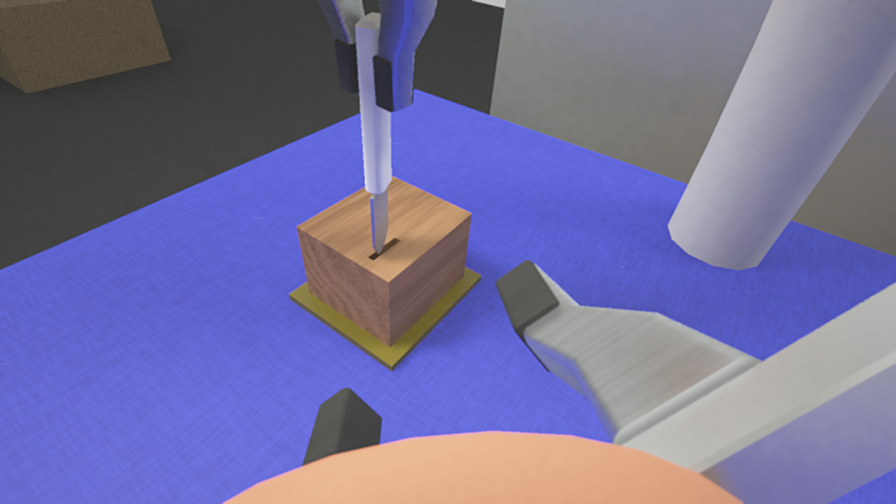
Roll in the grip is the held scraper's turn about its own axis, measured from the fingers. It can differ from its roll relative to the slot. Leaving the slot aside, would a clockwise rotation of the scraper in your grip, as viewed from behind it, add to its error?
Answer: No

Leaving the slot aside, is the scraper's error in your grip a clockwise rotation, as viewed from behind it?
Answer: No

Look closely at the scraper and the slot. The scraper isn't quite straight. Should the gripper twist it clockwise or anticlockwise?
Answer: clockwise

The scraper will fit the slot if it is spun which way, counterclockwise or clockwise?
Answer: clockwise

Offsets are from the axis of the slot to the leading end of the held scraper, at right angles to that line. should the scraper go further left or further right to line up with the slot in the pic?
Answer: further right

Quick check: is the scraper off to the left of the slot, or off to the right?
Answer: It's off to the left.
